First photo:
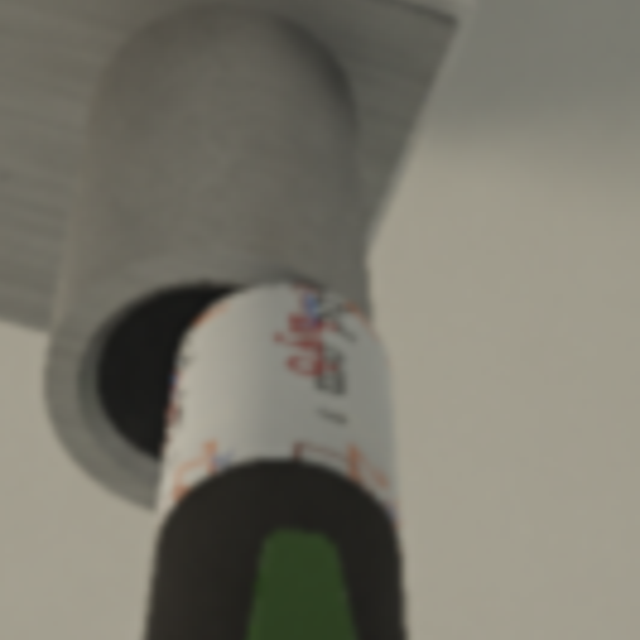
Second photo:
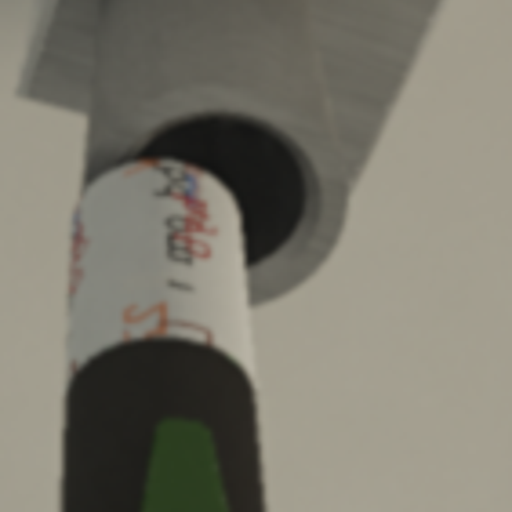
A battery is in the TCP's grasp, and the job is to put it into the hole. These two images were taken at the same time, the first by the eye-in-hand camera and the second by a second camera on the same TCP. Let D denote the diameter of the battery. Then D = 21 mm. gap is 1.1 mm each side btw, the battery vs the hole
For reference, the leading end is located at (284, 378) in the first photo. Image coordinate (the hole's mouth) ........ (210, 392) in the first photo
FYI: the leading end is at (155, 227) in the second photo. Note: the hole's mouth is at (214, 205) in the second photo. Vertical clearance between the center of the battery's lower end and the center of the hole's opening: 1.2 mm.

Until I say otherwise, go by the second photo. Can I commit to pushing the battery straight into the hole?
No. Swing the battery's back end 6 degrees toward the camera, pivoting on its leading end. Shift the battery 7.4 mm right and 2.3 mm toward the camera. Then push it straight in.

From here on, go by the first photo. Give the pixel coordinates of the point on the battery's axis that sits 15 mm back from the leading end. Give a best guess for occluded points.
(281, 459)

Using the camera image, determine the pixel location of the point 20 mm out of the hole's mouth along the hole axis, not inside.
(204, 522)

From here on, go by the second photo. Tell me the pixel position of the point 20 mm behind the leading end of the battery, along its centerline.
(158, 335)

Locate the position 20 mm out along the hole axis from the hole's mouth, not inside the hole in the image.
(219, 297)

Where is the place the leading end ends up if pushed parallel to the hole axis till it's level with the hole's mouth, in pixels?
(155, 222)

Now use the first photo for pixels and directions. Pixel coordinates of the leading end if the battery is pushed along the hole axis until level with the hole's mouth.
(284, 371)
